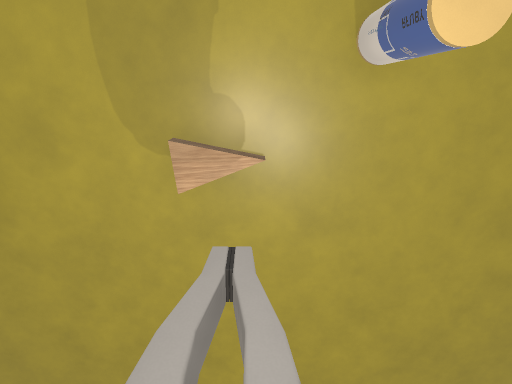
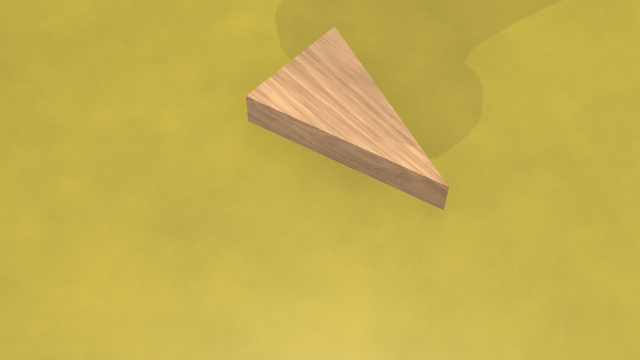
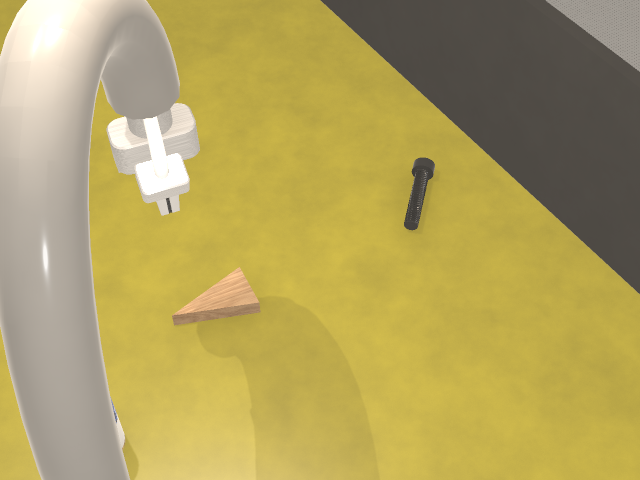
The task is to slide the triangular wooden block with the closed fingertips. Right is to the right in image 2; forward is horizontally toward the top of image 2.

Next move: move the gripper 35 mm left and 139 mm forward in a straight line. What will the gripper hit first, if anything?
Nothing
